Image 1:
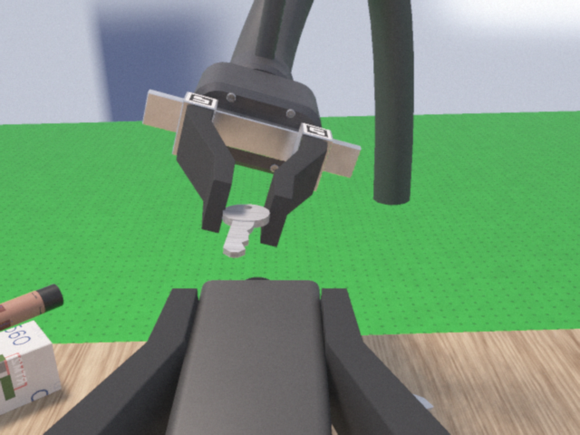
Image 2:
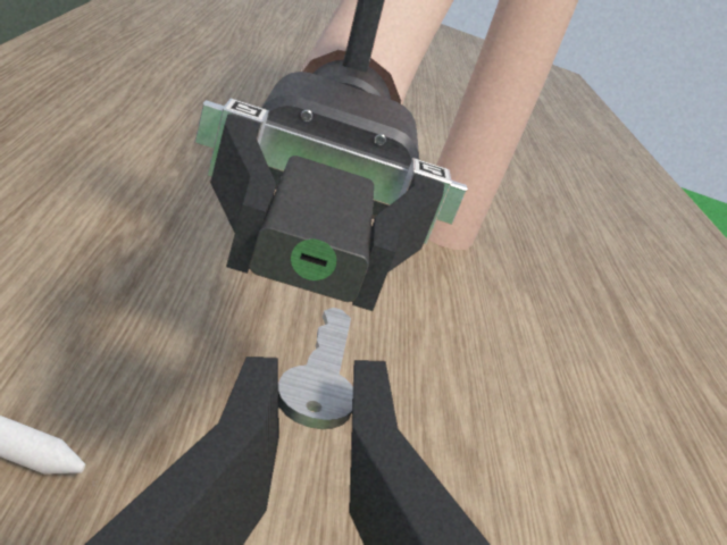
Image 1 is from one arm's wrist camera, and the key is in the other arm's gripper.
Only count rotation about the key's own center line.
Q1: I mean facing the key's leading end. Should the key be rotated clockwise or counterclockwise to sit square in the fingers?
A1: clockwise
